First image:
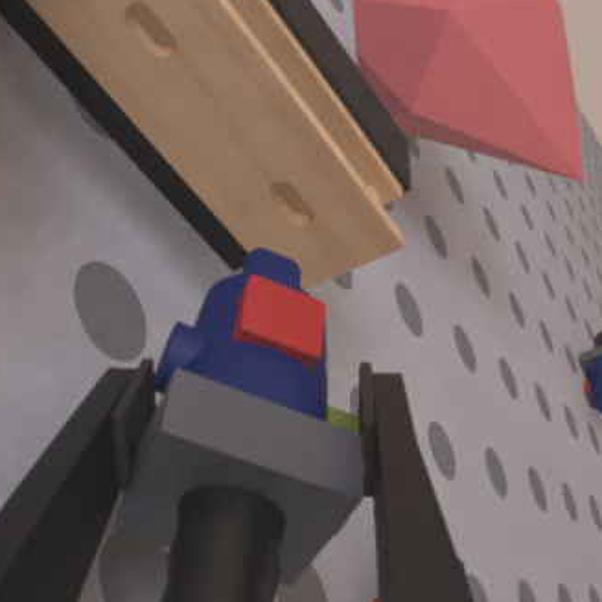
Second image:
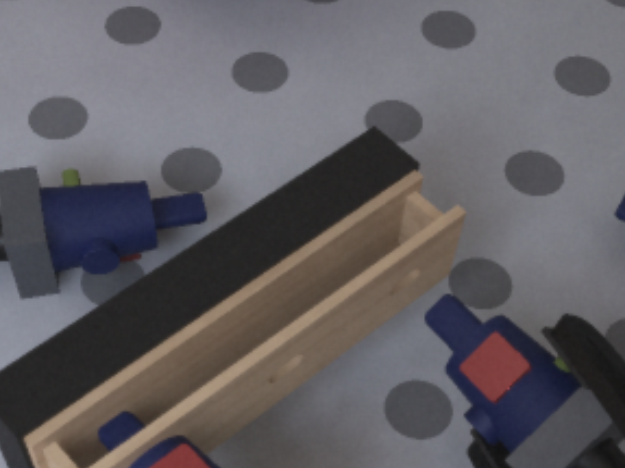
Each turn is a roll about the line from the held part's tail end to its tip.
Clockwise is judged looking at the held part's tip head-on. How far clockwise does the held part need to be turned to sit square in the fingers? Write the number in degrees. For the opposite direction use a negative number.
+24.5
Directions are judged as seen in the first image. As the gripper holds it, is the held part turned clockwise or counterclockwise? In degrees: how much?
Clockwise, 24.5 degrees
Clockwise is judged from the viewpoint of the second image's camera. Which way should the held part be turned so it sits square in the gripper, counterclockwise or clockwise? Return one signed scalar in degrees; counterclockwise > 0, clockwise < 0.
+24.5
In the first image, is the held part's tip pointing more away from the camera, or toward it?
Away
